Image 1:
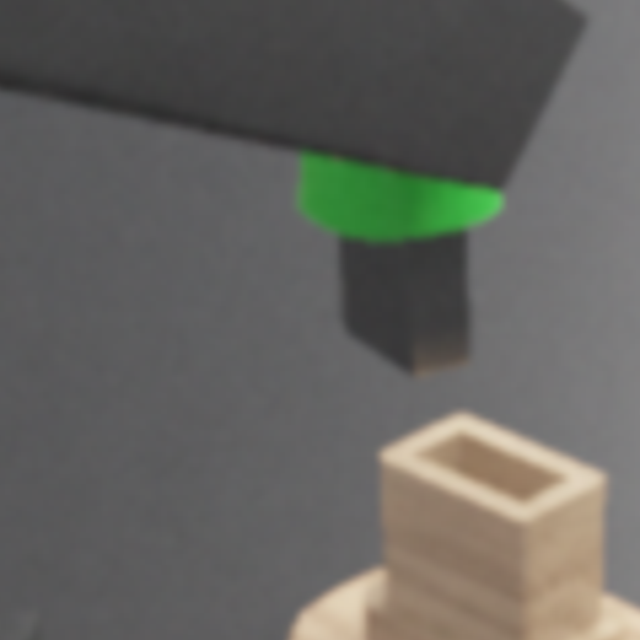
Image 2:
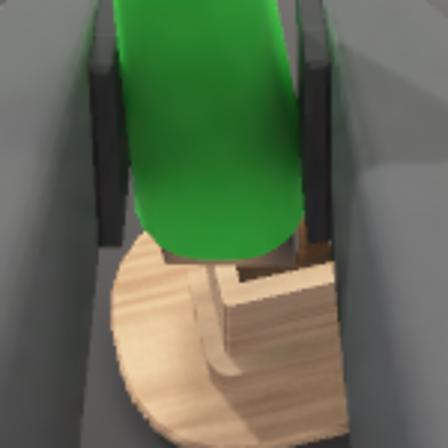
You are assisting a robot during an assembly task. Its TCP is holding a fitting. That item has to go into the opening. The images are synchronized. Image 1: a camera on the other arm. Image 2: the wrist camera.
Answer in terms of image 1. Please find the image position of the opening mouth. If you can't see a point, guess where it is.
[491, 466]
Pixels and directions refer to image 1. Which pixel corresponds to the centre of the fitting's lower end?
[406, 348]
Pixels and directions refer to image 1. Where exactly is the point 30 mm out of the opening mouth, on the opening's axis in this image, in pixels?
[487, 140]
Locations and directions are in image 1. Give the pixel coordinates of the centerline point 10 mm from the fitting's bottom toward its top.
[401, 238]
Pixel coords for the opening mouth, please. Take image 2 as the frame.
[295, 240]
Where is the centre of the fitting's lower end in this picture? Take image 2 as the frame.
[231, 240]
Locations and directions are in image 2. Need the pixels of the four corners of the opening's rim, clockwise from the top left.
[226, 227], [349, 199], [365, 254], [239, 283]
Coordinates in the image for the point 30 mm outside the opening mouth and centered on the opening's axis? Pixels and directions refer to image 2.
[301, 98]
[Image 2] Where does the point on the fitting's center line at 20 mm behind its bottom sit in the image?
[216, 141]
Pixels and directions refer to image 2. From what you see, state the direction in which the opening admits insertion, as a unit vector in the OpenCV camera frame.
[0.01, 0.60, 0.80]
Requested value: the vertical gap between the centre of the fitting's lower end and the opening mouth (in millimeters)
9.9
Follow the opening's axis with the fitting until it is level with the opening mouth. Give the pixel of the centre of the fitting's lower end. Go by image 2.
[233, 280]
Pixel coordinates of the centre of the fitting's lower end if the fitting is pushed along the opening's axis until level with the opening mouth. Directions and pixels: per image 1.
[409, 450]
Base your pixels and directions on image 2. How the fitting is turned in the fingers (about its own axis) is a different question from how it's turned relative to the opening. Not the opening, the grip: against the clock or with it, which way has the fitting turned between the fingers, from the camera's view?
with
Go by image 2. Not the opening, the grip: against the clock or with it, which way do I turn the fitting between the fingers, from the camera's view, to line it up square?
against
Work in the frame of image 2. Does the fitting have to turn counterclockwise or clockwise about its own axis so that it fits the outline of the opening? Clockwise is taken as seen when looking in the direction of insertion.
Counterclockwise
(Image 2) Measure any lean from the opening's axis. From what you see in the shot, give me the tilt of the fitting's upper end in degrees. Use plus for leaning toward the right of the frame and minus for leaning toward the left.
-3°
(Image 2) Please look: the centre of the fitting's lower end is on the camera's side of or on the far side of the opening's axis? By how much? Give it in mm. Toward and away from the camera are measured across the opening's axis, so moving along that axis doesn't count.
4.4 mm to the camera's side
